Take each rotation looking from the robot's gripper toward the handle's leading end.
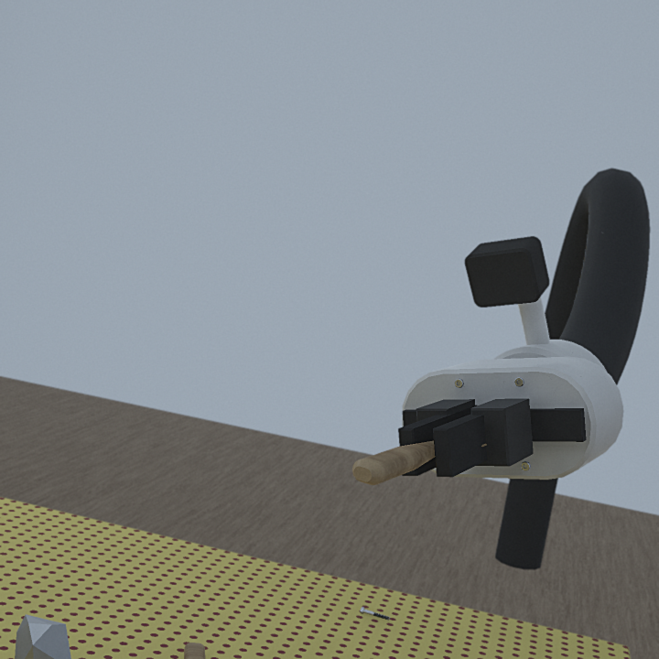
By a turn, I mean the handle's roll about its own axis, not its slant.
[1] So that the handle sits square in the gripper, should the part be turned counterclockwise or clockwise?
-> Clockwise
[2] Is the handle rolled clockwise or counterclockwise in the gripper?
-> Counterclockwise
